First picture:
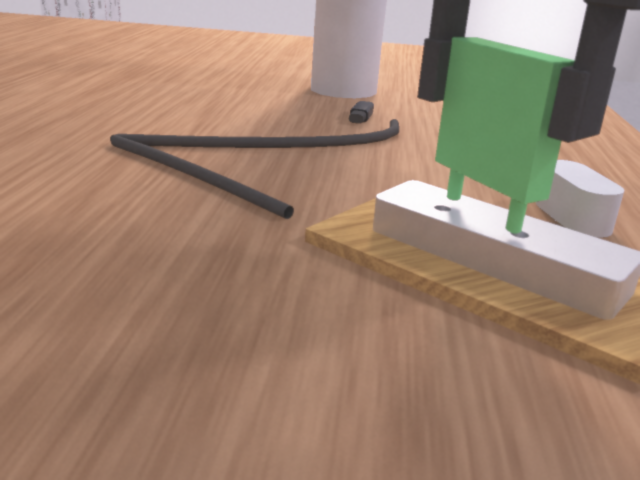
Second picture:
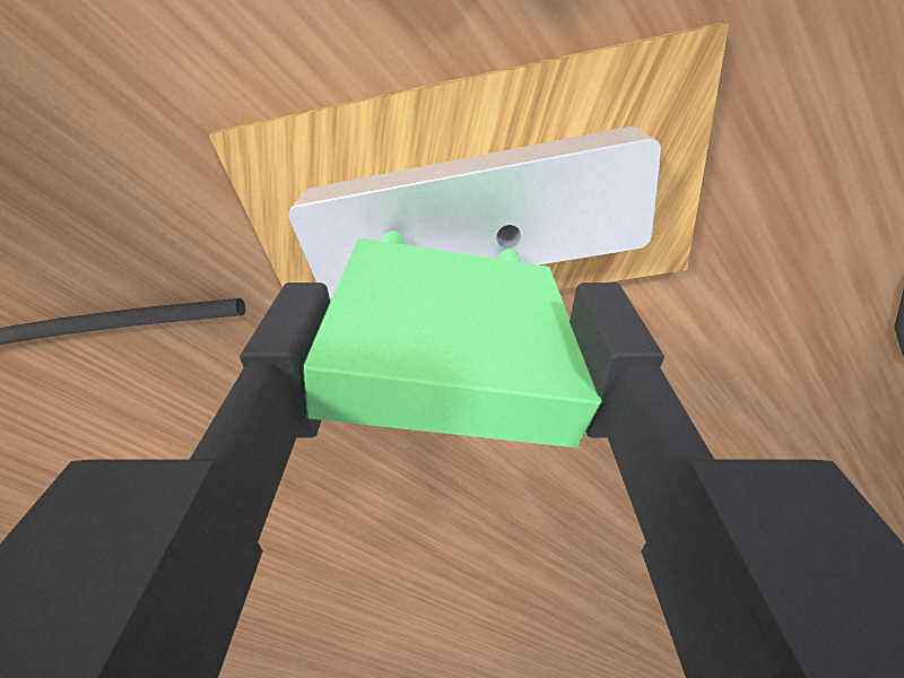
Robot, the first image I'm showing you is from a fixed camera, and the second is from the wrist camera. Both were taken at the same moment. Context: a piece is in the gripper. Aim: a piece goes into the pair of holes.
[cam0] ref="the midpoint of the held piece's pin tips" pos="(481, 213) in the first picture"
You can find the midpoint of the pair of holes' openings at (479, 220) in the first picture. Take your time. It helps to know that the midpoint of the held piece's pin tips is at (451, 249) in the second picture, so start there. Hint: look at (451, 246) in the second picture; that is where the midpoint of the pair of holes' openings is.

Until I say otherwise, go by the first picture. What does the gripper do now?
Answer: Roll the piece 20° counterclockwise, as seen from its tail end. Then slide it straight in.
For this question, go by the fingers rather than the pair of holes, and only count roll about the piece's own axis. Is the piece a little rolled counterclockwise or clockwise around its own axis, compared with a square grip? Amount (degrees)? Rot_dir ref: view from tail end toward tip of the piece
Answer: Clockwise, 9°
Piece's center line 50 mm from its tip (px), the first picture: (503, 91)
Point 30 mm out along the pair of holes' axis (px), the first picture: (492, 150)
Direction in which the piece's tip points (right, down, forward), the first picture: [-0.06, 0.90, 0.43]
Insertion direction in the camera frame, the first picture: [-0.06, 0.90, 0.43]
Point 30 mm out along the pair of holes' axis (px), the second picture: (451, 298)
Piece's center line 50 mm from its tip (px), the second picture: (451, 354)
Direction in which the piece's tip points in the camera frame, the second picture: [0.00, -0.61, 0.80]
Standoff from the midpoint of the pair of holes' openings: 3.0 mm
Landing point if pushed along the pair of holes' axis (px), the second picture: (451, 244)
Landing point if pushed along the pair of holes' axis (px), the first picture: (480, 220)
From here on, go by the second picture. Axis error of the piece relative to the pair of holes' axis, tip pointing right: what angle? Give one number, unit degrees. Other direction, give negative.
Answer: 0
